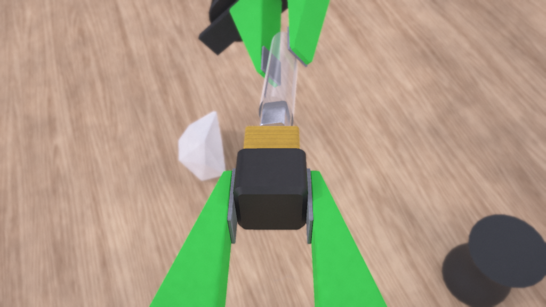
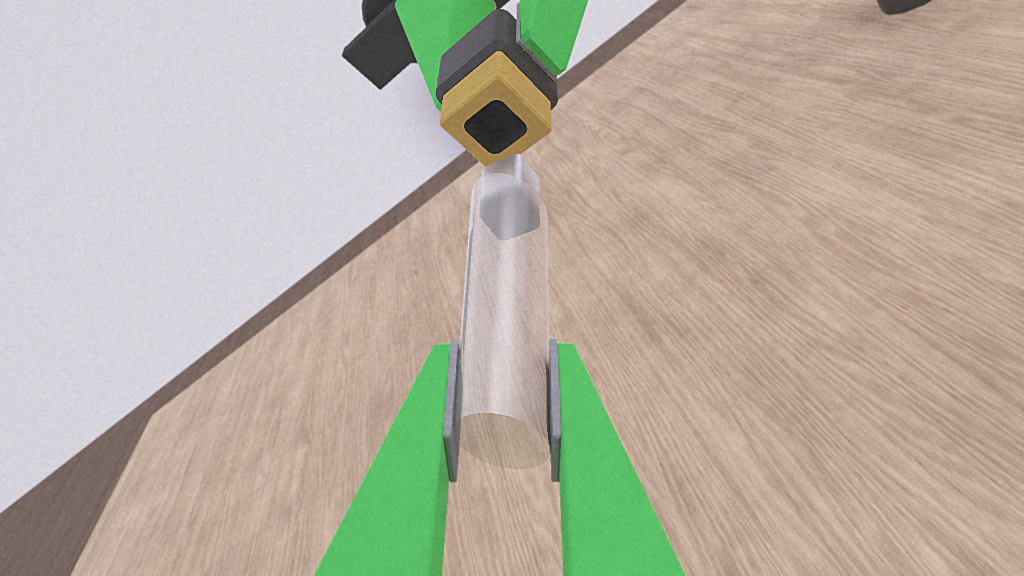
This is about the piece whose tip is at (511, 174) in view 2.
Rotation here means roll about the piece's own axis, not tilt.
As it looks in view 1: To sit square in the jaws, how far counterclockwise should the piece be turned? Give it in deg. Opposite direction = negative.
29
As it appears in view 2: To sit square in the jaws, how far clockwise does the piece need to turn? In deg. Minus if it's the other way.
29
